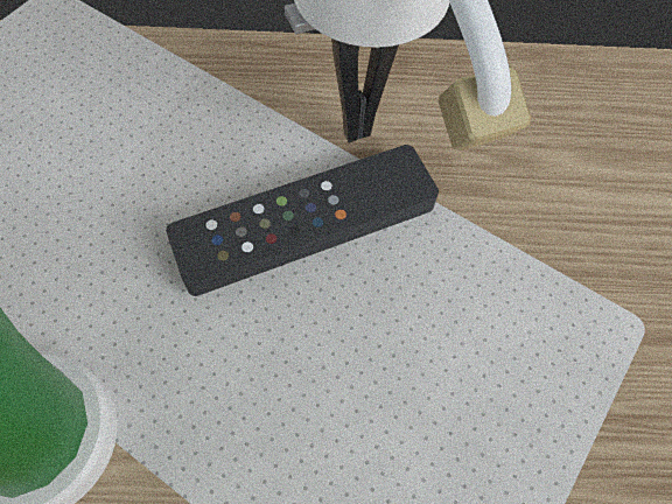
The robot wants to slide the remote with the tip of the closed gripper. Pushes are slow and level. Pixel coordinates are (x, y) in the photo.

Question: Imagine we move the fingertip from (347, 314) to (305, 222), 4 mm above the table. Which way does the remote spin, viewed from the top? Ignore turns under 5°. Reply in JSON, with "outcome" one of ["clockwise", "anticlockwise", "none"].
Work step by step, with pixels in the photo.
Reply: In the photo, it goes mostly up.
The center of mass is at (305, 217).
The push's line passes through the center of mass.
Pushing up, through the center of mass, slides it with almost no turn.
Answer: {"outcome": "none"}
